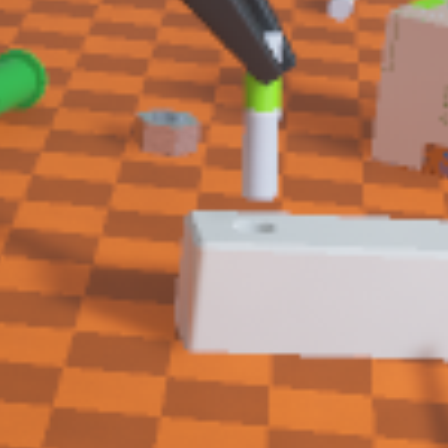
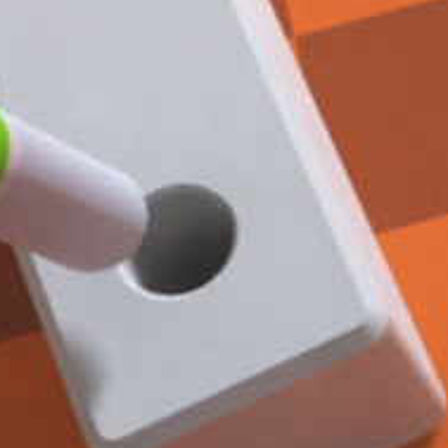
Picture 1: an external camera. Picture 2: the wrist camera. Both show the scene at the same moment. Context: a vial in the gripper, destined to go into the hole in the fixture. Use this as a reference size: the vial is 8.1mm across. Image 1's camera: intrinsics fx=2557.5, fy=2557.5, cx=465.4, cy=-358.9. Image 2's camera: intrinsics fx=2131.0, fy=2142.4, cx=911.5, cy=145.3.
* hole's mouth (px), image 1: [254, 226]
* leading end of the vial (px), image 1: [258, 197]
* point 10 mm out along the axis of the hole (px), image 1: [259, 184]
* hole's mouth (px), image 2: [175, 241]
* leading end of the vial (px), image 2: [103, 224]
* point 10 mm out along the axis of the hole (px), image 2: [134, 192]
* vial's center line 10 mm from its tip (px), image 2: [32, 191]
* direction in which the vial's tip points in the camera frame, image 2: [0.15, 0.27, 0.95]
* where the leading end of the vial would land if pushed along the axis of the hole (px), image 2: [128, 251]
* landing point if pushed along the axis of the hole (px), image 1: [256, 221]

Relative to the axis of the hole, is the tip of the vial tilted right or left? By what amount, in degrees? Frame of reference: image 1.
5° right

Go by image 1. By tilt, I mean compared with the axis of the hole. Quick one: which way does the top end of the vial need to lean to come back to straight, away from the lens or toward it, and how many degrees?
Toward the lens, 11°

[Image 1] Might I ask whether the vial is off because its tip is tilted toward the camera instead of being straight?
Yes

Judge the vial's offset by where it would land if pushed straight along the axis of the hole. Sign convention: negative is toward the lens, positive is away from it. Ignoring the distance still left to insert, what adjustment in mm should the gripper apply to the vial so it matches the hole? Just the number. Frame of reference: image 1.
-3.7

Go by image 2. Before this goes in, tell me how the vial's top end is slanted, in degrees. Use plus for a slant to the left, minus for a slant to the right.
+9°

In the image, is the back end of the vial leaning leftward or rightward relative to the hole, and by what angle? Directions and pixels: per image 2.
Leftward, 9°
